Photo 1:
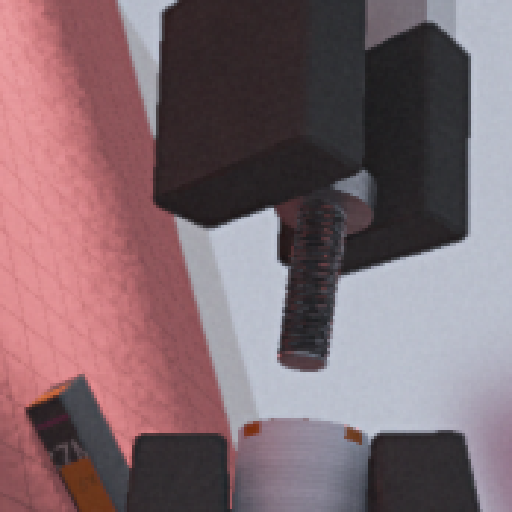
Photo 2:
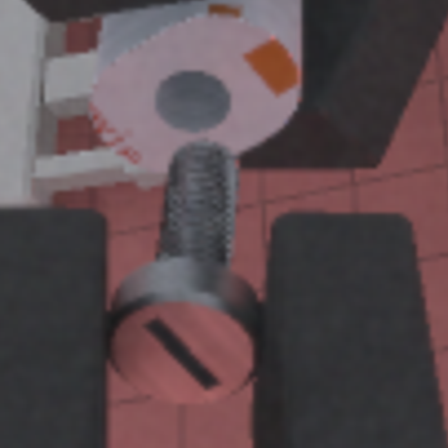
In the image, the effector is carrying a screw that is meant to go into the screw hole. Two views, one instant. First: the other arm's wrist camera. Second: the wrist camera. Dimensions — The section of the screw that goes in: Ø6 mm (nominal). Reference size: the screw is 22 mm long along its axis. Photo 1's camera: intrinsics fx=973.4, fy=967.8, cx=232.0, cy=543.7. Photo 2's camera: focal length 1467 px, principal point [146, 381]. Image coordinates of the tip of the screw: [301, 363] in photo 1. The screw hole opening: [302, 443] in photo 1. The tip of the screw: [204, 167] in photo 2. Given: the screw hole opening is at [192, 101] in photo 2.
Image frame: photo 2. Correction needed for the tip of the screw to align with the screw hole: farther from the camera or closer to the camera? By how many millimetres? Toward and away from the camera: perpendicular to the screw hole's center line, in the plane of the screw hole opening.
0 mm

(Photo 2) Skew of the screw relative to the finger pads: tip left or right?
right

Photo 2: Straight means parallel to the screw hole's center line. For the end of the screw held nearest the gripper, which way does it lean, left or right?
left

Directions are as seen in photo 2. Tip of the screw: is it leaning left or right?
Right.

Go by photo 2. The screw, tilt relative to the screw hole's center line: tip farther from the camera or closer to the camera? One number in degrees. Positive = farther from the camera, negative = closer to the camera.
3

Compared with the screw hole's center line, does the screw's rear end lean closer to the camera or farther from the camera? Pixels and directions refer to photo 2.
closer
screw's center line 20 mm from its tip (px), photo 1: [325, 196]
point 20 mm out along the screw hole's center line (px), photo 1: [315, 274]
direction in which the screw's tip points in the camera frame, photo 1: [-0.14, 0.98, -0.13]
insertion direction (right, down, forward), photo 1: [-0.08, 0.99, -0.15]
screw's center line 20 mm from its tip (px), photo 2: [184, 335]
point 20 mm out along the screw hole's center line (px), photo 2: [178, 263]
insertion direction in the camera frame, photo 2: [0.07, -0.75, 0.66]
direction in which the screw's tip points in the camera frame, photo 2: [0.10, -0.71, 0.70]
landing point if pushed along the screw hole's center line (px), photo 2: [209, 101]
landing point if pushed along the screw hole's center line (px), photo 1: [295, 439]

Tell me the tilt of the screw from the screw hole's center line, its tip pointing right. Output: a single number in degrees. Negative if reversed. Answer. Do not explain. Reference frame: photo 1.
-3

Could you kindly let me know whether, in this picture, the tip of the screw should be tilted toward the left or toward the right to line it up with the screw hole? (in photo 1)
The tip should be tilted toward the right.
